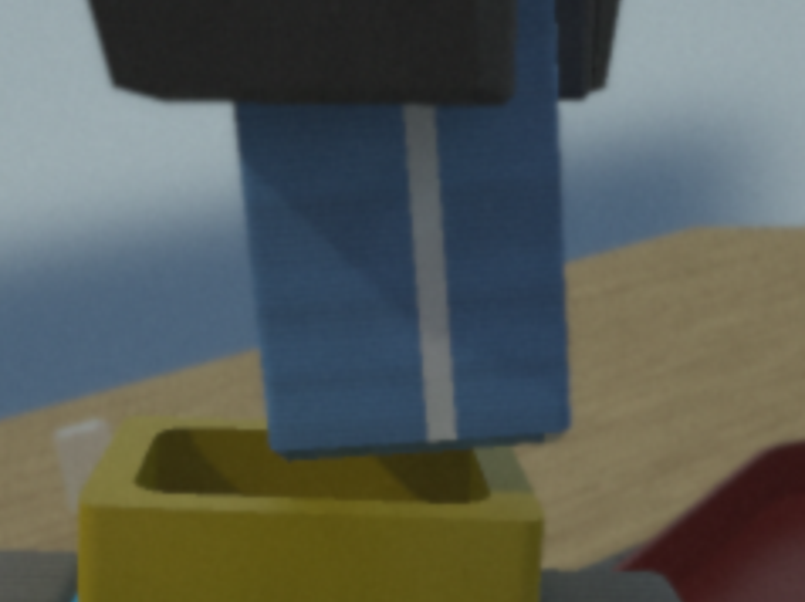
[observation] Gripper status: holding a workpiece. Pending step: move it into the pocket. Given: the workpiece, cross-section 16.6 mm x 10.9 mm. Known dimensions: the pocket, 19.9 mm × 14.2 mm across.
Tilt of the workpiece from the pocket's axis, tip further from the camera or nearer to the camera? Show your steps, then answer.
If it were straight, the workpiece would be seen about 76° from end-on
It's seen about 71° from end-on
Its rear end leans 76 - 71 = 5° nearer to the camera, so its tip points further from the camera
Answer: further
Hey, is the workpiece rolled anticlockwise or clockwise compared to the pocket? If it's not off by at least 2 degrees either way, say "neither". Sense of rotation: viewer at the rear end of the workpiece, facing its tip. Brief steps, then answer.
Across its tip, its midline runs from (293, 433) to (547, 416)
Matched to the pocket, that would run from (293, 436) to (546, 414)
So it's rolled about 3° clockwise
Answer: clockwise
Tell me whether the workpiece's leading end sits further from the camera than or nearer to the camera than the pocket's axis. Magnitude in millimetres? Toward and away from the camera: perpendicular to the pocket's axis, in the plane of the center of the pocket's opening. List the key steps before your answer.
Tip at (419, 425), pocket at (313, 462)
Gap along the axis ≈ 2.6 mm
Pushed straight in, it lands at (417, 467)
Its miss has a component of 0.4 px nearer to the camera
Scale that way ≈ 4.71 px/mm
Offset = 0.4 / 4.71 = 0.1 mm
Answer: nearer, 0.1 mm
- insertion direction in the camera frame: [-0.04, 0.98, 0.21]
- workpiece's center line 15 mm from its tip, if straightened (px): (433, 166)
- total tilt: 9 degrees
